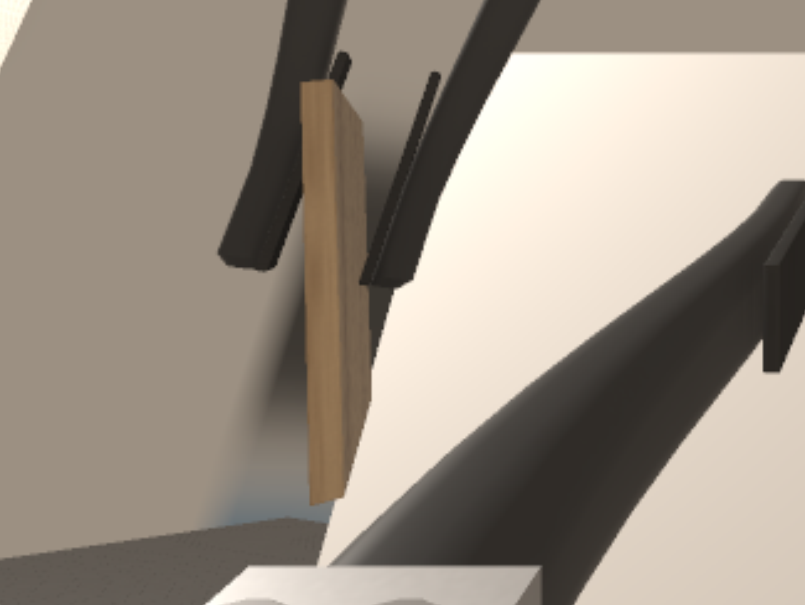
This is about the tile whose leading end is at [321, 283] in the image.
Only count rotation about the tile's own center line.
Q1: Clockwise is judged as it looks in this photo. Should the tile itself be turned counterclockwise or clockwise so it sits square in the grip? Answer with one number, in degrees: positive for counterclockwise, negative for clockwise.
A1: -19
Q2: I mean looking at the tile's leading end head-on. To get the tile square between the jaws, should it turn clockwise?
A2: yes
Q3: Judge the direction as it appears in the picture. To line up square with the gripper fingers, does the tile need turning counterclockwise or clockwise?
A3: clockwise
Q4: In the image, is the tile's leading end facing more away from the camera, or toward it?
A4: toward
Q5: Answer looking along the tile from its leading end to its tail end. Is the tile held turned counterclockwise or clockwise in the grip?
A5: counterclockwise
